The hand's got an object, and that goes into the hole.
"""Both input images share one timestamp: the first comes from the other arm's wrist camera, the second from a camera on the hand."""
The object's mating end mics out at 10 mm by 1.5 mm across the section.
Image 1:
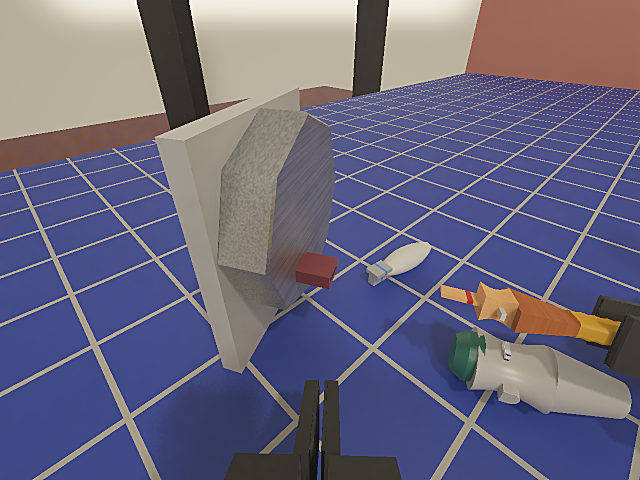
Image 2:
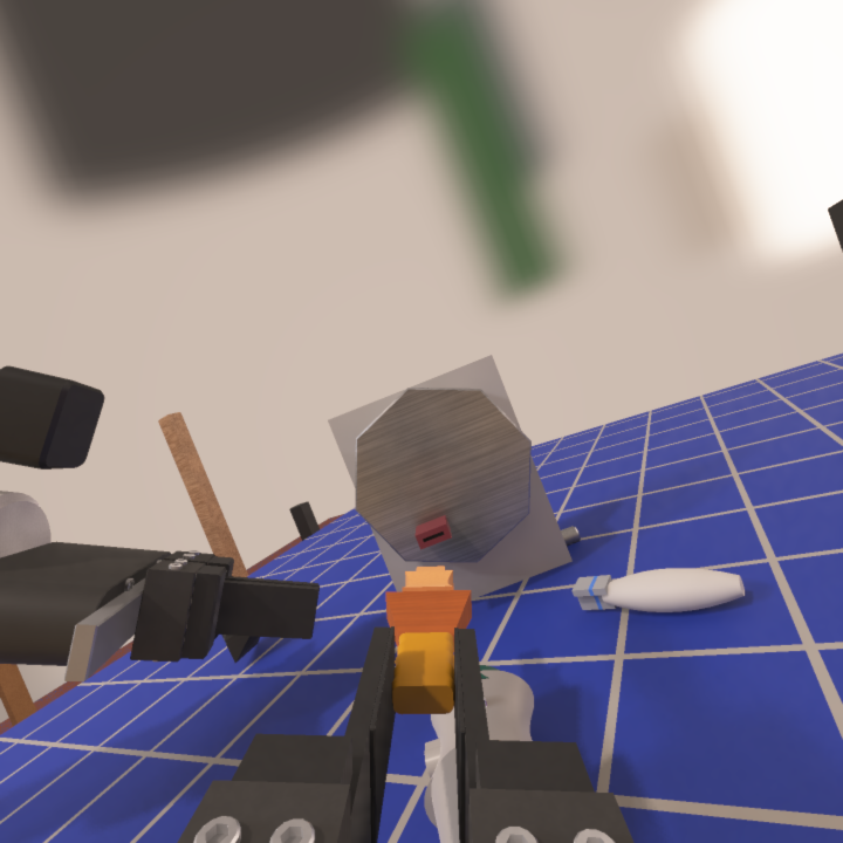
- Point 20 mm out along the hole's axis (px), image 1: [375, 282]
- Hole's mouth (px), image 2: [433, 536]
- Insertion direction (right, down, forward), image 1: [-0.95, -0.18, 0.25]
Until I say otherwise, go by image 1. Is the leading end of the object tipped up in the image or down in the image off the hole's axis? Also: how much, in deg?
Up, 2°
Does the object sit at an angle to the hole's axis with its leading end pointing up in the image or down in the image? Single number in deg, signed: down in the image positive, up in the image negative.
-2
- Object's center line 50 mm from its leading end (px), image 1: [575, 323]
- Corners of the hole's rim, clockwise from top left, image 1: [336, 265], [336, 267], [330, 281], [330, 278]
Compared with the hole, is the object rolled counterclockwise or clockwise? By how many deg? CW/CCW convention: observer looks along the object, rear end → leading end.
Clockwise, 19°
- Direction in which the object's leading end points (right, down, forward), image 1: [-0.94, -0.22, 0.26]
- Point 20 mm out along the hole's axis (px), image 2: [433, 550]
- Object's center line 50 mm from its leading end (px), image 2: [426, 648]
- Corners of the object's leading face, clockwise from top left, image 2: [417, 566], [444, 566], [444, 570], [417, 570]
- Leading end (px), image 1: [441, 290]
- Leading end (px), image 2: [430, 568]
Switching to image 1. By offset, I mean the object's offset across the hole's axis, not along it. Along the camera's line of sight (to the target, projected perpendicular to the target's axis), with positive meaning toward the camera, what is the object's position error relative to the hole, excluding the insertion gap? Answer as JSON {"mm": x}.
{"mm": 2.0}
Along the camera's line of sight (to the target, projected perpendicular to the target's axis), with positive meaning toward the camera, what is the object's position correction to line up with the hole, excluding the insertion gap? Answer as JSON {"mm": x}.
{"mm": -2.0}
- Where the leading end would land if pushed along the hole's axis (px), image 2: [430, 530]
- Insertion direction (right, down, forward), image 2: [0.02, -0.04, 1.00]
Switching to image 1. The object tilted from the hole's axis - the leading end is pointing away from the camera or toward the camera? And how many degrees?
Away, 1°
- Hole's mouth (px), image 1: [333, 273]
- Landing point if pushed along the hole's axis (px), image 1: [333, 268]
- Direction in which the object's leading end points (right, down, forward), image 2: [0.04, -0.08, 1.00]
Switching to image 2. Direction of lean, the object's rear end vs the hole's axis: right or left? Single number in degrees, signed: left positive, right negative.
+1
